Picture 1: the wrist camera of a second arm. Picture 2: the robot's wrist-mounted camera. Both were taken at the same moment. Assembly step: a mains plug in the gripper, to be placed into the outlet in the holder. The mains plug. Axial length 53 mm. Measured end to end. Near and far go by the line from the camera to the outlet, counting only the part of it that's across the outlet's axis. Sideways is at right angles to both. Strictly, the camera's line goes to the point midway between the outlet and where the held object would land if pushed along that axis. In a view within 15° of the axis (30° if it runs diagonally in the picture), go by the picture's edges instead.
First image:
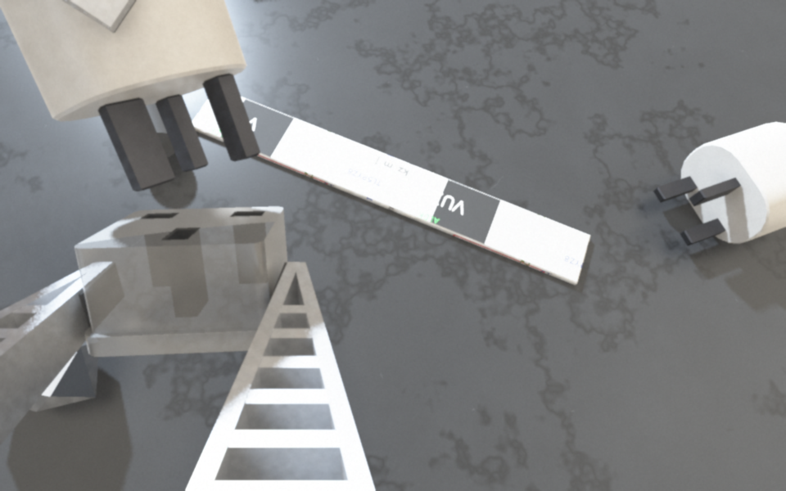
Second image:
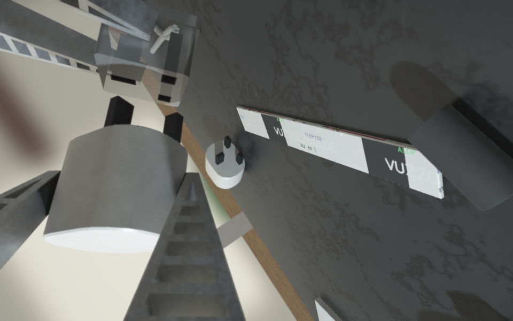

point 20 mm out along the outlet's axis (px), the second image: (133, 130)
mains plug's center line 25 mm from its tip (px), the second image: (126, 167)
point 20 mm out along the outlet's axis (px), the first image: (180, 138)
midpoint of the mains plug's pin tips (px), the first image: (185, 175)
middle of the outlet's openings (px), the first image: (192, 224)
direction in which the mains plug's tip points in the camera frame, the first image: [0.26, 0.92, 0.30]
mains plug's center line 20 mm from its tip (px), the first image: (149, 87)
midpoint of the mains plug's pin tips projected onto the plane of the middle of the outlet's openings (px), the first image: (192, 224)

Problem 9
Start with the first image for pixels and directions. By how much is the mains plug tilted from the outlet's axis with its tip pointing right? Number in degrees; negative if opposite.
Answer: 14

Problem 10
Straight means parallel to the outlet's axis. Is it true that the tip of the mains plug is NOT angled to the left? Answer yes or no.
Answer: yes

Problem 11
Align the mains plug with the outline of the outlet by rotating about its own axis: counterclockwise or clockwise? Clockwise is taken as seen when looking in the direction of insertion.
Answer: counterclockwise
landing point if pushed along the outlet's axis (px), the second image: (142, 84)
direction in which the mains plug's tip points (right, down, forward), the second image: [0.01, -0.91, 0.42]
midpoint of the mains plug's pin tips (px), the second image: (137, 110)
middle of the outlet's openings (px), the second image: (142, 84)
